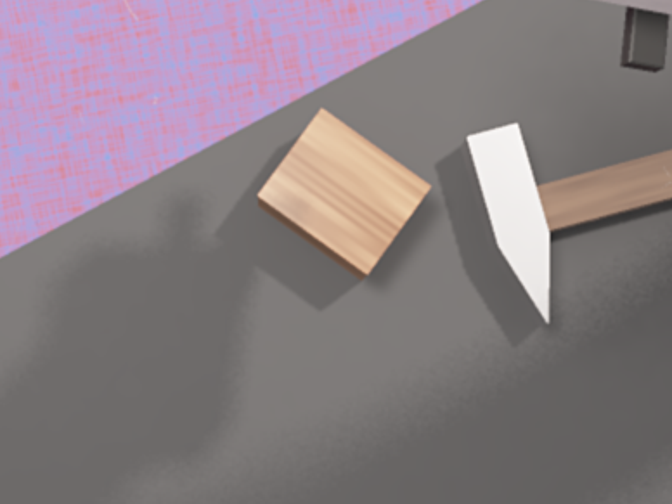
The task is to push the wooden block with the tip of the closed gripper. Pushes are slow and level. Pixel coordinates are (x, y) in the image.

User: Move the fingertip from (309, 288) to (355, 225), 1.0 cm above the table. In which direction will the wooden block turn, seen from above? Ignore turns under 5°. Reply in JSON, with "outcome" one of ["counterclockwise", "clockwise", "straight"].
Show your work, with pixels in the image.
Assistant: In the image, it goes mostly up.
The center of mass is at (342, 196).
The push's line passes right of the center of mass.
Pushing up, right of the center of mass, turns it counterclockwise.
Answer: {"outcome": "counterclockwise"}
